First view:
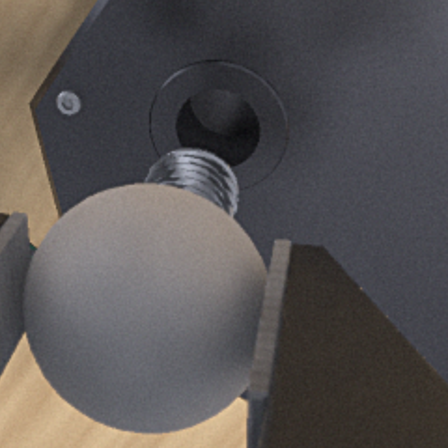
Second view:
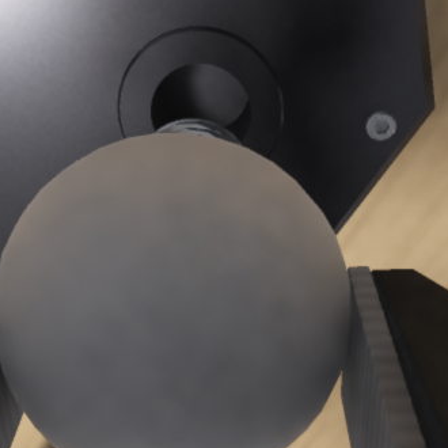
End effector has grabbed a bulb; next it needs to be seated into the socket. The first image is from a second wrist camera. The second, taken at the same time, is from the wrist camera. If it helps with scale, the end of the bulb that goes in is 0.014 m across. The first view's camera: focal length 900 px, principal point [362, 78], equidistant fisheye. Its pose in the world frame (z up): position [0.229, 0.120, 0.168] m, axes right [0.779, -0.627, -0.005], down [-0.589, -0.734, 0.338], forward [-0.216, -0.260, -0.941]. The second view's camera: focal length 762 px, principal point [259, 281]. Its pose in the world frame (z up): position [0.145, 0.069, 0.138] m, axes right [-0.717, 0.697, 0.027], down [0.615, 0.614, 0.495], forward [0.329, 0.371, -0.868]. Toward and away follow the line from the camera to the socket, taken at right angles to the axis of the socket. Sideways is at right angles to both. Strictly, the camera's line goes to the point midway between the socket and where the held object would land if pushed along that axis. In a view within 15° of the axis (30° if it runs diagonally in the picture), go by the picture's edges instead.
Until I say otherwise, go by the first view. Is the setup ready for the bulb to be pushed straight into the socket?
Yes. It's lined up and straight, so slide it straight in.
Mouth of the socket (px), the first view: [217, 129]
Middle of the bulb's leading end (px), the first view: [193, 188]
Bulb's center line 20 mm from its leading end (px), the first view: [166, 259]
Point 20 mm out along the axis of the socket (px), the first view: [197, 182]
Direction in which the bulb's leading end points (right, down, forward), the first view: [0.01, -0.34, 0.94]
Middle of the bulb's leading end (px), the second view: [194, 171]
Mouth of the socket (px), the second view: [200, 114]
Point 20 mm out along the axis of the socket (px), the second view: [194, 163]
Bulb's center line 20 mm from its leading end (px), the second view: [184, 248]
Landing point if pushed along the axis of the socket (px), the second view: [201, 114]
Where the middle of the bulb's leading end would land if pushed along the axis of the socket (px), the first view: [217, 129]
